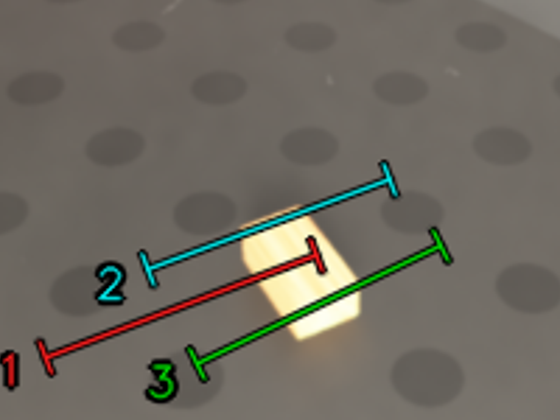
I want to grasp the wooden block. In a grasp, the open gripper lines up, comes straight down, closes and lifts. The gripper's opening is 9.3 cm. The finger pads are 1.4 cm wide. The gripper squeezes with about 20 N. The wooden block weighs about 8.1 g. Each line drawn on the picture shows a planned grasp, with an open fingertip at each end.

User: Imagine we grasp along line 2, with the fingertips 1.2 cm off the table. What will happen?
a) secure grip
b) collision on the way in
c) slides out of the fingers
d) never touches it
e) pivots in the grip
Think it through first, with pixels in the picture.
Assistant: Open fingertips: (147, 269) and (389, 179)
Way in: clear.
The fingers overlap it by 0.3 cm from their tips.
Width at the pads: 2.1 cm
Once gripped, the pads press on it head-on.
Weight: about 8.1 g
Center of mass: (298, 271), 1.8 cm horizontally from the middle of where it's gripped
The pads can hold that.
Answer: a
